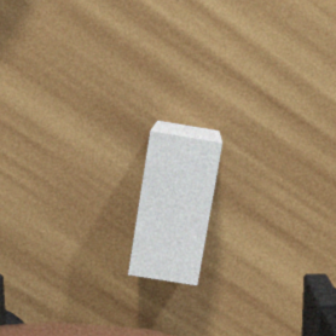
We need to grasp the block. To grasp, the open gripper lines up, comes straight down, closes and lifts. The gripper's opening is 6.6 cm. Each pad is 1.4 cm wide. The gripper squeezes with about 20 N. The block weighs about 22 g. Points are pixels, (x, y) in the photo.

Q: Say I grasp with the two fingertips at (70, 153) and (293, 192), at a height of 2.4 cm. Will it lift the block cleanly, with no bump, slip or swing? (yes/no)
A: yes
